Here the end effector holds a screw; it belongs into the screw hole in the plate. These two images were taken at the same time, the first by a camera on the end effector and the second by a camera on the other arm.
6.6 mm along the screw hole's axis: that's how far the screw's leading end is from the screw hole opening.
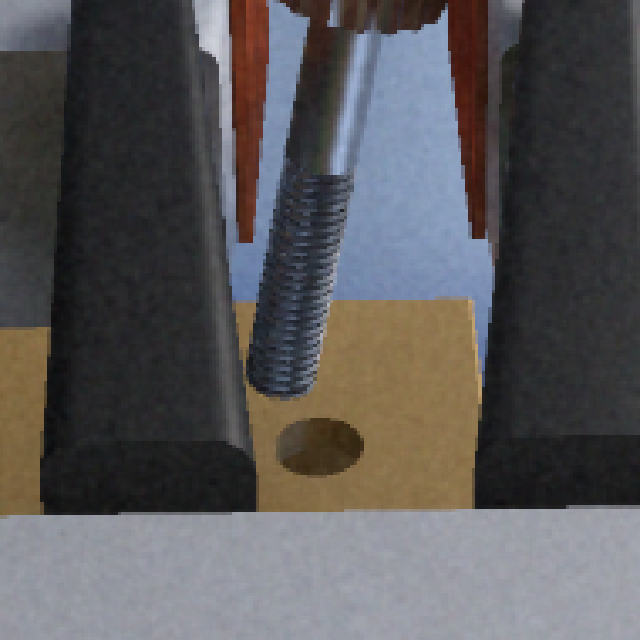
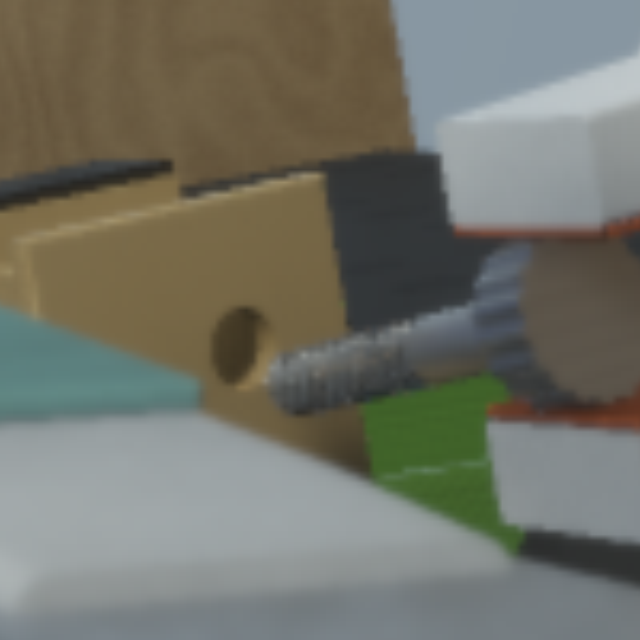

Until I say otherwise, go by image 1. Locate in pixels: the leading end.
(279, 378)

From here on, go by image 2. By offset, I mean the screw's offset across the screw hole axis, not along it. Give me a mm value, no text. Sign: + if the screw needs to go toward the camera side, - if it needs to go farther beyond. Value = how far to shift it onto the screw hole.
0.8

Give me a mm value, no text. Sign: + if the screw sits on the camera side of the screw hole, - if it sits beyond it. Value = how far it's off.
-0.8

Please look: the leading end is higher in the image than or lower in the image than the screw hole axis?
lower

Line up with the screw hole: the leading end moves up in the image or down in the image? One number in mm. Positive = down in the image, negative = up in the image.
-3.0

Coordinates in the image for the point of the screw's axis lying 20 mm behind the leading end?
(427, 351)

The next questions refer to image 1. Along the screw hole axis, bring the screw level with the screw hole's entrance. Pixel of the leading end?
(281, 447)

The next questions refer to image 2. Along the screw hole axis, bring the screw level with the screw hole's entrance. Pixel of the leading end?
(249, 381)

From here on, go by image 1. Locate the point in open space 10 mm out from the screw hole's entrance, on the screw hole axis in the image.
(316, 341)

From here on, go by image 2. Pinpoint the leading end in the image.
(292, 384)

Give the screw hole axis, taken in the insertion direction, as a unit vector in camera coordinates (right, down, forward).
[-0.47, 0.10, 0.88]

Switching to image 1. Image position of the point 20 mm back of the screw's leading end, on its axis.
(319, 165)

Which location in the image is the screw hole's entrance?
(318, 446)

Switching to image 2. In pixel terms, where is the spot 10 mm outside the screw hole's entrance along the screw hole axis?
(308, 352)

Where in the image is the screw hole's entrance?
(243, 348)

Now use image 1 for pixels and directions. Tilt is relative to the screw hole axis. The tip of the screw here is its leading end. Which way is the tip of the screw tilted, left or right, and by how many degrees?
Left, 11 degrees

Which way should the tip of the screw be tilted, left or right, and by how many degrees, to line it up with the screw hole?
Right, 11 degrees

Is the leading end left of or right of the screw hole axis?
left

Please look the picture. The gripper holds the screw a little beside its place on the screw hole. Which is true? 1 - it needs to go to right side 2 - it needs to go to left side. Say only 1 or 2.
1
